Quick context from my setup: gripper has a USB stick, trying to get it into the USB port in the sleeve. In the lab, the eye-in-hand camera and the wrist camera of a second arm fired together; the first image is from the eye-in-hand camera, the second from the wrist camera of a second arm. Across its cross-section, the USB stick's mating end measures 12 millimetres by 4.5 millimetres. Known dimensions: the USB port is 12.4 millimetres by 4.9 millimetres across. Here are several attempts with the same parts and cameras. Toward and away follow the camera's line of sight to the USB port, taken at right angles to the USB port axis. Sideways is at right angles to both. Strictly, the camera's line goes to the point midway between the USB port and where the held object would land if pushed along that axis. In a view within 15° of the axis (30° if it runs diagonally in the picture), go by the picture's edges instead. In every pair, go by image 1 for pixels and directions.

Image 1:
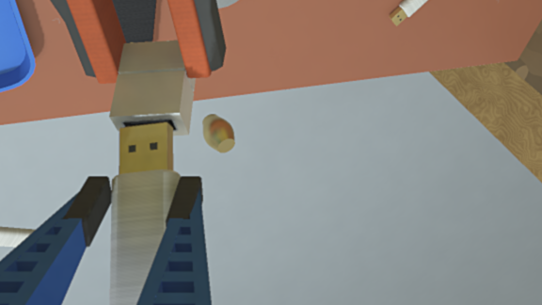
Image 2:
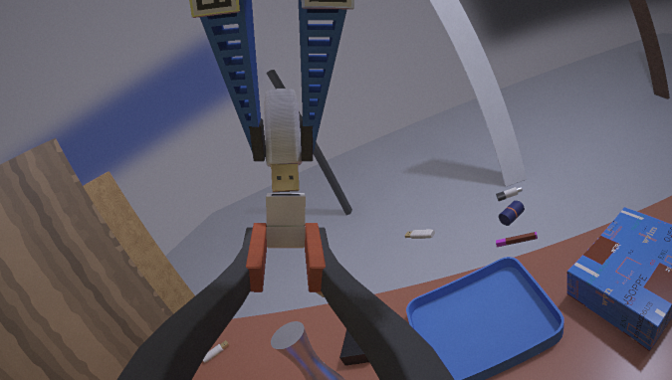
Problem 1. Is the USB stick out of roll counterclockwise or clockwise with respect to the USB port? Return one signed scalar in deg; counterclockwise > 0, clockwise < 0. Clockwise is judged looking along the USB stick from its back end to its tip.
+3
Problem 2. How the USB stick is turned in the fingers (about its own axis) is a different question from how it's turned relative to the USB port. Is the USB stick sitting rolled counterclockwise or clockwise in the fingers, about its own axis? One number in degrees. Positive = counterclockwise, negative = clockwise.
+7
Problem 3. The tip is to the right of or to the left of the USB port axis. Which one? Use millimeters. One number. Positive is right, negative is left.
-1
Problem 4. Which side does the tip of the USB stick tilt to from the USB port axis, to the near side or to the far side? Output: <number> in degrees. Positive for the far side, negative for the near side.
-13
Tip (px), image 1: x=146, y=127

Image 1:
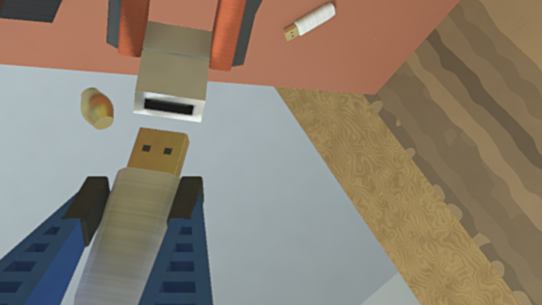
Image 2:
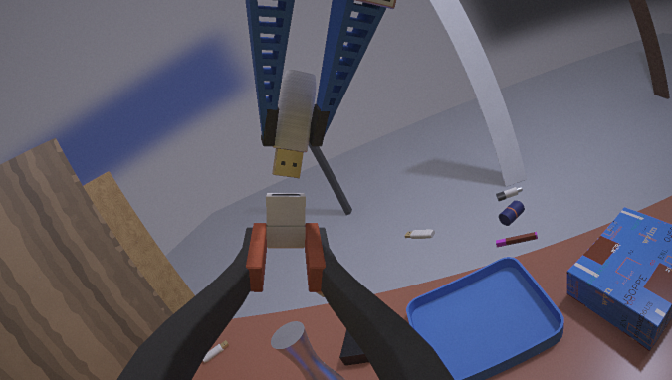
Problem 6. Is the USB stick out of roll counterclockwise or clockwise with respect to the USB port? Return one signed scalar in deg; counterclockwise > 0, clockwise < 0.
+14
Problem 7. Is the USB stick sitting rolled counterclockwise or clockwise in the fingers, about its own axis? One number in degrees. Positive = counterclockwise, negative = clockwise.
0
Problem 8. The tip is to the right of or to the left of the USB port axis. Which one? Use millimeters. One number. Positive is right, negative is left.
0
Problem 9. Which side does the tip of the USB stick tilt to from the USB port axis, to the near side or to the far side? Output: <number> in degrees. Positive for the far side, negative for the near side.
-5
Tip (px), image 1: x=165, y=134

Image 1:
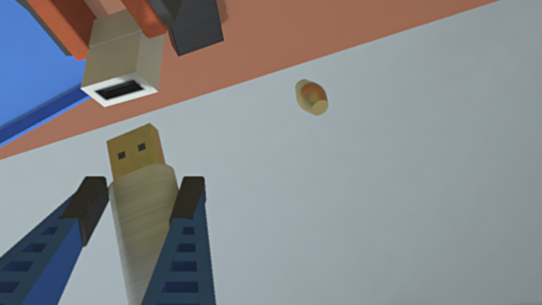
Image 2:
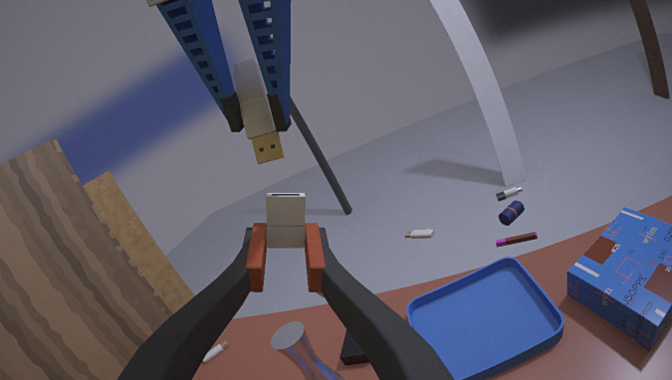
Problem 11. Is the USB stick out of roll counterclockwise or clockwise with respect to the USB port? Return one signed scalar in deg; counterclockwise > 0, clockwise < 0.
-8
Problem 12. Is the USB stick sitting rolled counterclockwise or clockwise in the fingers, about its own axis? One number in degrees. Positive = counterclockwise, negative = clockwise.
+15
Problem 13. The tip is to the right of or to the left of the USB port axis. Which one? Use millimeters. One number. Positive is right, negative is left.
+5
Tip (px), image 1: x=132, y=134

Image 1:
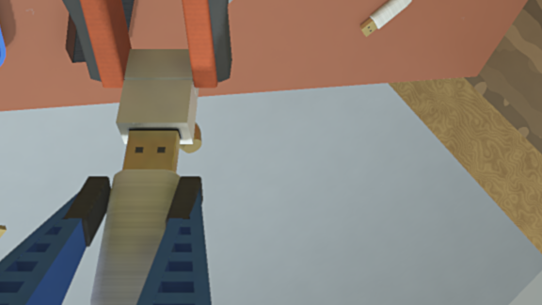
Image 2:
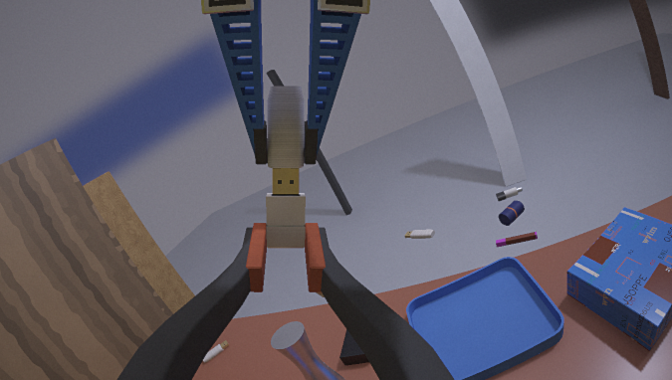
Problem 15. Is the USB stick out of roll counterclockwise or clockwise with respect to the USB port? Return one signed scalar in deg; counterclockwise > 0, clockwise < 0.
0
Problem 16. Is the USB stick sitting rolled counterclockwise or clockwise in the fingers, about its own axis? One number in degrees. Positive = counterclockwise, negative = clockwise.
0
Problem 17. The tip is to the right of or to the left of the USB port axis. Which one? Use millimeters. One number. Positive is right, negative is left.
0
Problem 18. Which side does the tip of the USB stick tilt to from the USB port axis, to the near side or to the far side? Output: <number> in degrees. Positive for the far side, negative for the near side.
0
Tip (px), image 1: x=155, y=135

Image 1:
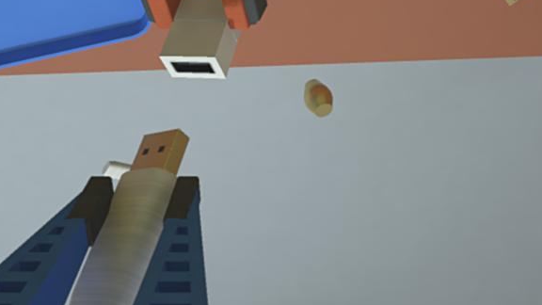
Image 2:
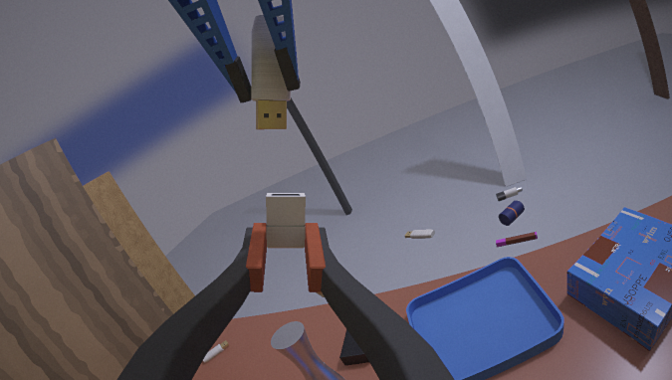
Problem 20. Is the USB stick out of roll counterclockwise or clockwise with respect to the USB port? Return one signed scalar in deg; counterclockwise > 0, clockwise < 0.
+19
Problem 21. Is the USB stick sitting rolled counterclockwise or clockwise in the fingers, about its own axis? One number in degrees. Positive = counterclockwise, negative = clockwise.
+31
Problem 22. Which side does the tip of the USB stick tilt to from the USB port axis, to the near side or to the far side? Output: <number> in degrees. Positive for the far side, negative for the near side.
+2
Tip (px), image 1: x=167, y=136

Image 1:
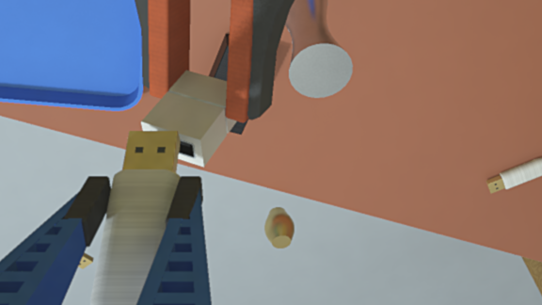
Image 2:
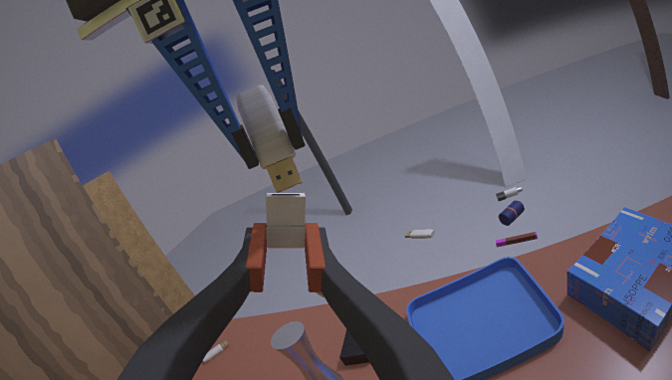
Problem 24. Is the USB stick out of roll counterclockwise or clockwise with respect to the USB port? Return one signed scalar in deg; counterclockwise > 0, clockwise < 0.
-2
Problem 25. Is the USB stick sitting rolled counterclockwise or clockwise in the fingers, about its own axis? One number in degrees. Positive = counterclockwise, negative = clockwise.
0
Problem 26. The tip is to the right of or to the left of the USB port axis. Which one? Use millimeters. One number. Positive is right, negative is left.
-5
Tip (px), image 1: x=155, y=135
